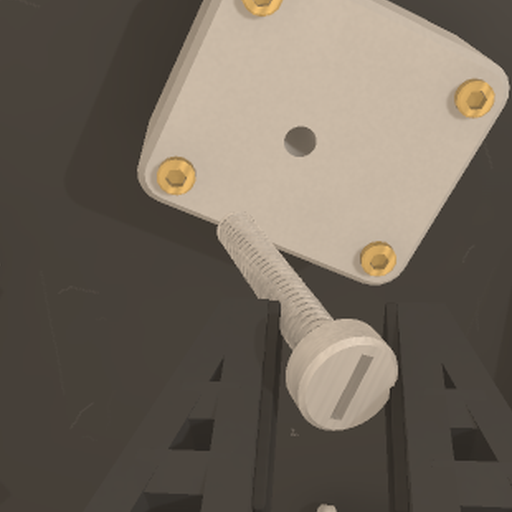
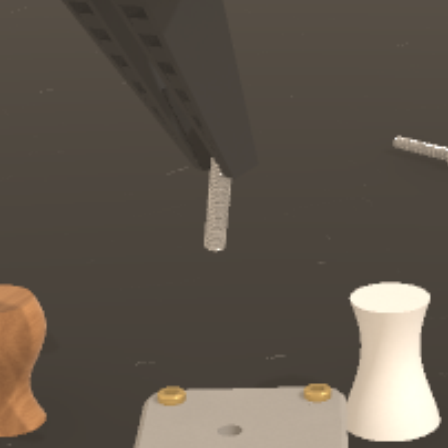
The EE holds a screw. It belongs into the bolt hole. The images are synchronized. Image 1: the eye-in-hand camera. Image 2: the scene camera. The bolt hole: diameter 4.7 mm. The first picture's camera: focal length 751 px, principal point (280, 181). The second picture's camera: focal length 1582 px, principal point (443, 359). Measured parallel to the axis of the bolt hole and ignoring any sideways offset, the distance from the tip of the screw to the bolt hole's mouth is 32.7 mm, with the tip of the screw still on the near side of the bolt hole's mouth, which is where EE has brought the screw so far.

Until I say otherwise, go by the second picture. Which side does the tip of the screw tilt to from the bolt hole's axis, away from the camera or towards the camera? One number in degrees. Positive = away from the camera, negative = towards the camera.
+14
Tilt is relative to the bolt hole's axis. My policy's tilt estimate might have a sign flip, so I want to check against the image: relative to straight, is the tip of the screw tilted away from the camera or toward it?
The tip is tilted away from the camera.
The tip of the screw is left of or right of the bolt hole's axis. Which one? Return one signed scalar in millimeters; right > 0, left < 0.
-1.0
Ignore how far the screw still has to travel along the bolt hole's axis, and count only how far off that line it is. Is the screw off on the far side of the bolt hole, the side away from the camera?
Yes
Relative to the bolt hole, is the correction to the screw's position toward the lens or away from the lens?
Toward the lens
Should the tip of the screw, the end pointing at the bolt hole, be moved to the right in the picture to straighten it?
Yes
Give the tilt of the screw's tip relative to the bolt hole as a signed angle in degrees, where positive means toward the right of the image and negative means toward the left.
-7°
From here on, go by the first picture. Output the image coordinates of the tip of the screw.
(235, 228)
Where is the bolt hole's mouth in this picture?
(300, 141)
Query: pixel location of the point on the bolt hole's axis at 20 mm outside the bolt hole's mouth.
(318, 199)
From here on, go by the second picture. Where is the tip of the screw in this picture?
(214, 245)
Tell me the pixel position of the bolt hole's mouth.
(229, 430)
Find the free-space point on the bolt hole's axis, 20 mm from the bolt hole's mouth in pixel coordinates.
(224, 331)
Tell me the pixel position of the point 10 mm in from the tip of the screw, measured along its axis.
(218, 199)
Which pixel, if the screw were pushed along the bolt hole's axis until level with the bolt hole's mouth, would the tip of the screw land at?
(223, 406)
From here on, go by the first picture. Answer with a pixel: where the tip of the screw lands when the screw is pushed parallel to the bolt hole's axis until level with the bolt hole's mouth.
(229, 123)
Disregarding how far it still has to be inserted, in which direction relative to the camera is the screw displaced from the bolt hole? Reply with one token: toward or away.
toward
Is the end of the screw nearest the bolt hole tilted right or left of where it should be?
left
